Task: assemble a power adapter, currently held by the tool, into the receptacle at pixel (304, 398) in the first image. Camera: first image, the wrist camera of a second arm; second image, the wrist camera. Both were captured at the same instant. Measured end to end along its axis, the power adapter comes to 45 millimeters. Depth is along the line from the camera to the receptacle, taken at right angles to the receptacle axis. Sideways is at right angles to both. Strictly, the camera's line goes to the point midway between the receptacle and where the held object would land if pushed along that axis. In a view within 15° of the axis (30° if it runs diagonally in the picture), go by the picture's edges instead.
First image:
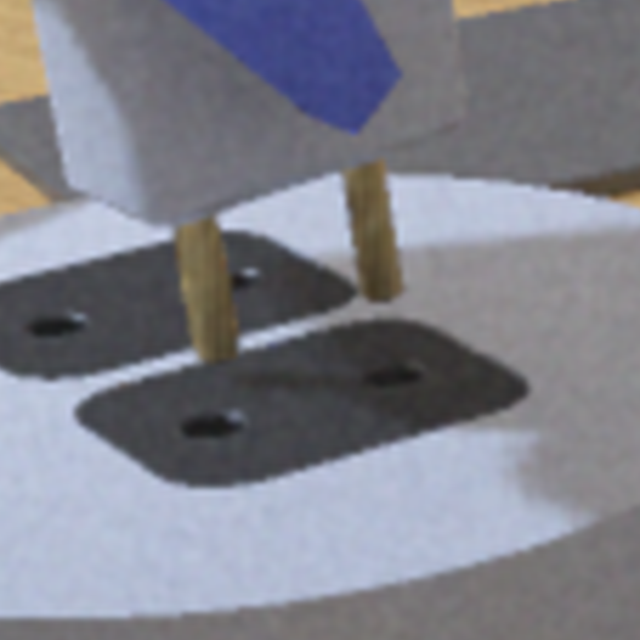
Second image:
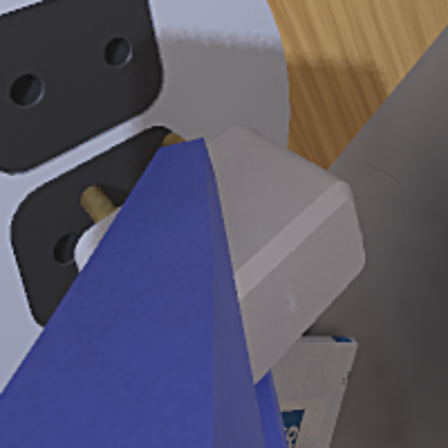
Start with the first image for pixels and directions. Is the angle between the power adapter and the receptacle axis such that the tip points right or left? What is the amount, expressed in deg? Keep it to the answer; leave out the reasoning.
1° right
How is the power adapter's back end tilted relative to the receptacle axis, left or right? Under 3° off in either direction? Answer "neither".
neither
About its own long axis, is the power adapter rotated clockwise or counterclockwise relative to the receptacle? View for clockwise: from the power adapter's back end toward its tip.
Counterclockwise
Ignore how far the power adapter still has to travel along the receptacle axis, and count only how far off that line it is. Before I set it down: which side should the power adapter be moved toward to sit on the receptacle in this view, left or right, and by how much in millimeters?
Left, 1 millimeter
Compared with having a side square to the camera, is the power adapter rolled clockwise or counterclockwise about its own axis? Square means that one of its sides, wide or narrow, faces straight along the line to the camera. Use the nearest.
Counterclockwise
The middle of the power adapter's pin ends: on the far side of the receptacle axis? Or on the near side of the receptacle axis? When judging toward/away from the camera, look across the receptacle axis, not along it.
Far side
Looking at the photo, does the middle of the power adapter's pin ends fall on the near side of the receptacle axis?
No
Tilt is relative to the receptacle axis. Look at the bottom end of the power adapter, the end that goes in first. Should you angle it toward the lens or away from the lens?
toward
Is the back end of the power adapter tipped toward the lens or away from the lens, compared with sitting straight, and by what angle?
Toward the lens, 2°
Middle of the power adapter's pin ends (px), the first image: (302, 325)
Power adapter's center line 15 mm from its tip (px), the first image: (278, 182)
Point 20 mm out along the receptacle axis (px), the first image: (276, 200)
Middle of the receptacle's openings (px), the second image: (111, 221)
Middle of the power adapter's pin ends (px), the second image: (132, 167)
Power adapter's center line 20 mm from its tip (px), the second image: (184, 216)
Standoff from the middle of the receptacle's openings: 3 mm
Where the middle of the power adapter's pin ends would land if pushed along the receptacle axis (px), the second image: (125, 162)
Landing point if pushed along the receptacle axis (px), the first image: (306, 352)
